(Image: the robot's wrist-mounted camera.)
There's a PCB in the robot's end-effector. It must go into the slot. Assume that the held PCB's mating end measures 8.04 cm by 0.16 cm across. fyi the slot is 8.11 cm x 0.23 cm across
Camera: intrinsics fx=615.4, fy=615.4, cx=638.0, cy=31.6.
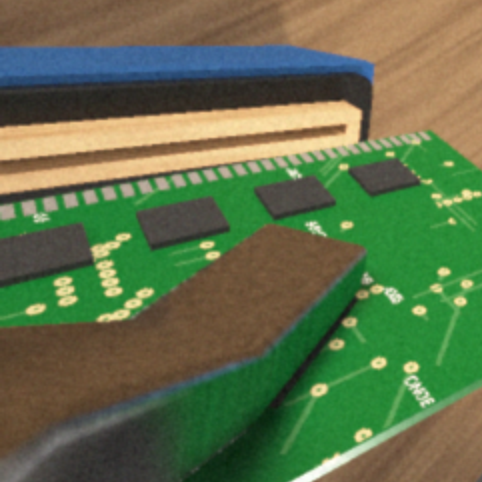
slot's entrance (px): [88, 158]
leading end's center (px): [192, 175]
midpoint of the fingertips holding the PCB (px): [303, 300]
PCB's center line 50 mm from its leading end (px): [320, 390]
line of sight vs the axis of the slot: 21 degrees
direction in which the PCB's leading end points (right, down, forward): [-0.72, -0.30, 0.62]
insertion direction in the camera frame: [-0.76, -0.19, 0.62]
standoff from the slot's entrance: 14.1 mm
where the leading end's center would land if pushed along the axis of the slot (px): [166, 148]
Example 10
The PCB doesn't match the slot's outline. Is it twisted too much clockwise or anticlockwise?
anticlockwise
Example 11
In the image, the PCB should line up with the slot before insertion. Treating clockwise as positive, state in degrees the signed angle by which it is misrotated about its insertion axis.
-3°
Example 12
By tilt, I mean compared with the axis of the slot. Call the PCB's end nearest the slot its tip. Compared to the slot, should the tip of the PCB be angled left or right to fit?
Left.
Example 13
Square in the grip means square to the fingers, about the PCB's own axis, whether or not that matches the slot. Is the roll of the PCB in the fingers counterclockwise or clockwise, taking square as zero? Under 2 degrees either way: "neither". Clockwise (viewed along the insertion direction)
counterclockwise
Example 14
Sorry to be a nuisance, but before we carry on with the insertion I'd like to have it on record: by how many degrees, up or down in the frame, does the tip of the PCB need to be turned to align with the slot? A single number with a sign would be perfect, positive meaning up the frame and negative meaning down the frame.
-6°
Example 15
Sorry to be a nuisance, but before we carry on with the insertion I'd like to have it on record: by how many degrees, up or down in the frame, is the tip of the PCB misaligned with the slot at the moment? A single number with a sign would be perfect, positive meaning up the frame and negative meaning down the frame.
+6°
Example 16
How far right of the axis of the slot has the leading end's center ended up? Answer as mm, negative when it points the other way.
9.9
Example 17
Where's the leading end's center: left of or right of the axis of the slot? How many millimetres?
right, 9.9 mm
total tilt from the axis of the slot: 7 degrees
